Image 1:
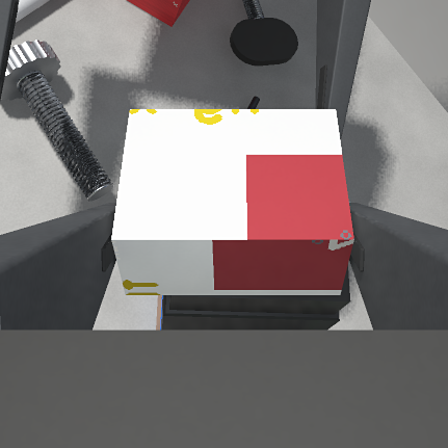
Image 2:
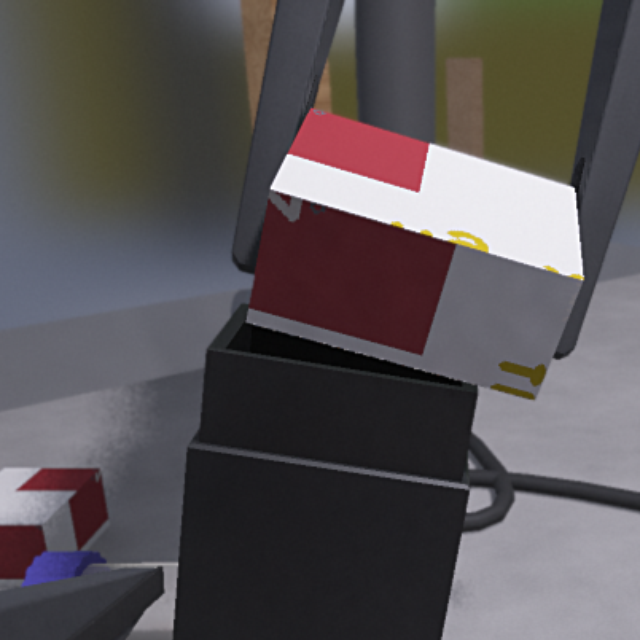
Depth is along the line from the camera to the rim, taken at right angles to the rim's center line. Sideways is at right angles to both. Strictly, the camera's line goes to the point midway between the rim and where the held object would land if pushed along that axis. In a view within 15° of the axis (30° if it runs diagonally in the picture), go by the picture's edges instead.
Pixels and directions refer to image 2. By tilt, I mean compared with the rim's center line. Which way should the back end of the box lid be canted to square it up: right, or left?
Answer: It should be canted left.

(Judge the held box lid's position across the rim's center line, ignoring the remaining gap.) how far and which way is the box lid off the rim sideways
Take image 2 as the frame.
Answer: 7.8 mm right

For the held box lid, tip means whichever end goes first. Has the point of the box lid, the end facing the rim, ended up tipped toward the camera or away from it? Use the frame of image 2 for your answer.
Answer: Away from it

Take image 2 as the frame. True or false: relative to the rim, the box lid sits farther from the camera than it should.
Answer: True

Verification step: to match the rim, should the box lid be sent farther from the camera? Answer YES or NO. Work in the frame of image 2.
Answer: NO

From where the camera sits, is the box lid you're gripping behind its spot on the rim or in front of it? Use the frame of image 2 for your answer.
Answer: Behind
